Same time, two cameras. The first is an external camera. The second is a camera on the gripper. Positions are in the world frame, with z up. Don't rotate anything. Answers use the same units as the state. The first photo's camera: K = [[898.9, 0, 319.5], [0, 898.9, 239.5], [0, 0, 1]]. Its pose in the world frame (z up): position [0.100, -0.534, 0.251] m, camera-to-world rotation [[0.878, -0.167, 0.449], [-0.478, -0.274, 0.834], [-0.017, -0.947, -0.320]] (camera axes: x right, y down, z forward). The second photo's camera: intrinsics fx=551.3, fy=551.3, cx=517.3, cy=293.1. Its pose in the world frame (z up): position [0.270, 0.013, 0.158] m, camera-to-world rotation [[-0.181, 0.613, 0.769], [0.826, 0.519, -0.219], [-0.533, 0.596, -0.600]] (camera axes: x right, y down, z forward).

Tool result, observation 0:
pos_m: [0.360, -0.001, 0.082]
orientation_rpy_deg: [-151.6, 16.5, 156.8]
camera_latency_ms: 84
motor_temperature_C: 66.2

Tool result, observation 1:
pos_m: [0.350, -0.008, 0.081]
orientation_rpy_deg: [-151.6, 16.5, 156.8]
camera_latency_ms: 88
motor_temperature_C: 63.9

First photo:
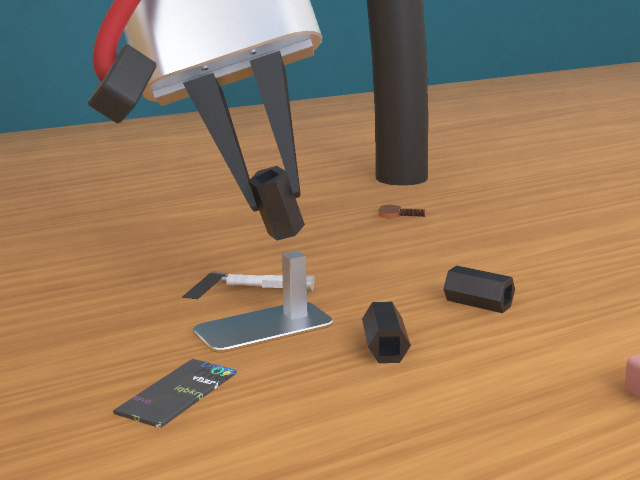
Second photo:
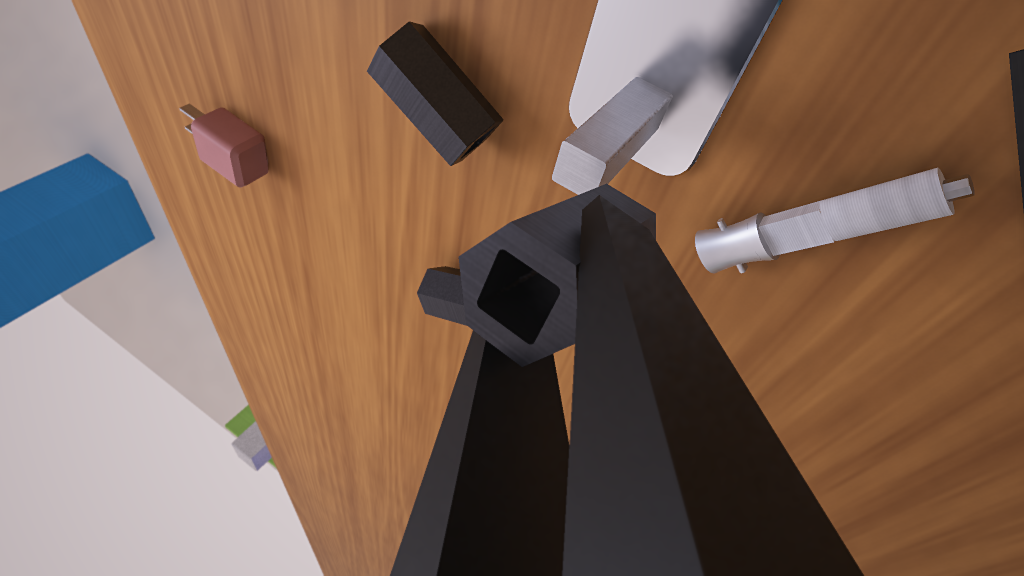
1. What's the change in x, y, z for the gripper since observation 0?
[-0.010, -0.007, -0.001]
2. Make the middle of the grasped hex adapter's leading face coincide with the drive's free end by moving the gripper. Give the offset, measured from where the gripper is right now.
[-0.003, -0.016, -0.013]
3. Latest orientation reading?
[-151.6, 16.5, 156.8]
